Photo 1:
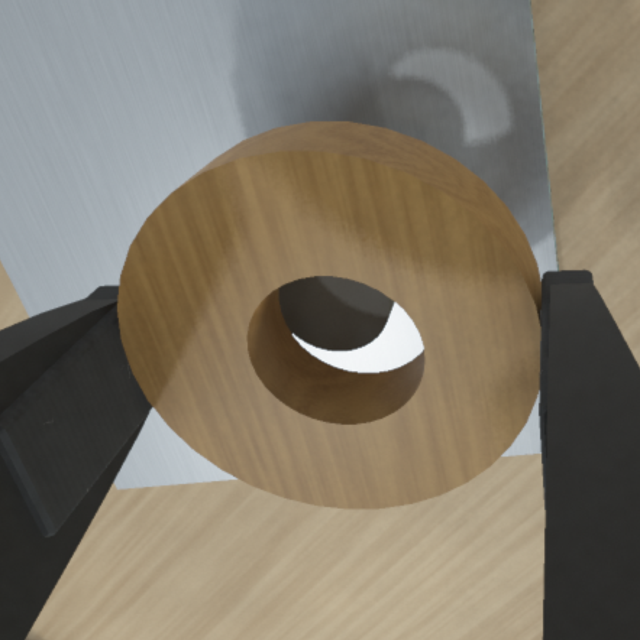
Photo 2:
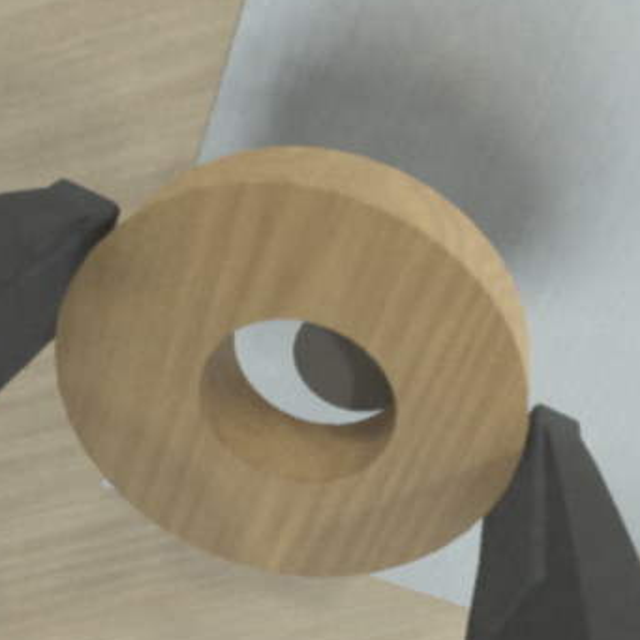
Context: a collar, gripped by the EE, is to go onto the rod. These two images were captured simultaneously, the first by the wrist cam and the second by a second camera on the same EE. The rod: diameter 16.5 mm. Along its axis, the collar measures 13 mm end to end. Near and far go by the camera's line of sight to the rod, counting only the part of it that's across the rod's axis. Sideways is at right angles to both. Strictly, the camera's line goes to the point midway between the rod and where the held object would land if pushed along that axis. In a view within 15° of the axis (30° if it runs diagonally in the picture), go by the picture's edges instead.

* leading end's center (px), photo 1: (359, 306)
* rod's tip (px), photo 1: (331, 303)
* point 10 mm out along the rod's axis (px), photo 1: (313, 337)
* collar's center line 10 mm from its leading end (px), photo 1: (342, 342)
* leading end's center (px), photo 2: (323, 351)
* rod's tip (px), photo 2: (357, 359)
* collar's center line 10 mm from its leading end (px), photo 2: (305, 391)
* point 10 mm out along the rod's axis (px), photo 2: (342, 399)
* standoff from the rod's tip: 1.5 mm
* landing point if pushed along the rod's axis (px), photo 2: (326, 345)
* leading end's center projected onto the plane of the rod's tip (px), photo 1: (361, 301)
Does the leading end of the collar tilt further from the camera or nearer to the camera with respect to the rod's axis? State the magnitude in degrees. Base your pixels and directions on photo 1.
0 deg
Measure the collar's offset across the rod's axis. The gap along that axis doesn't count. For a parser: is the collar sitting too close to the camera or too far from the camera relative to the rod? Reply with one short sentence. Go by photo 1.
It is too close to the camera.
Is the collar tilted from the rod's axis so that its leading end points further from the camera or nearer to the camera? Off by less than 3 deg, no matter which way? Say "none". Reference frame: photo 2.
none
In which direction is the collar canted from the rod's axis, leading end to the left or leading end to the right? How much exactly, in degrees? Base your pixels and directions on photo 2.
0 deg
